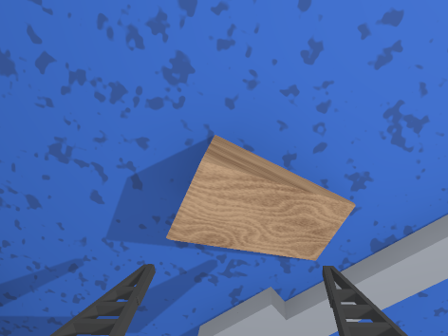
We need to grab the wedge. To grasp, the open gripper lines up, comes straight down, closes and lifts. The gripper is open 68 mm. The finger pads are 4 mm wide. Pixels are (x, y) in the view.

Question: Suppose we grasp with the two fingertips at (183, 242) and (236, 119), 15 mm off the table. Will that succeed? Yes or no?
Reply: Yes
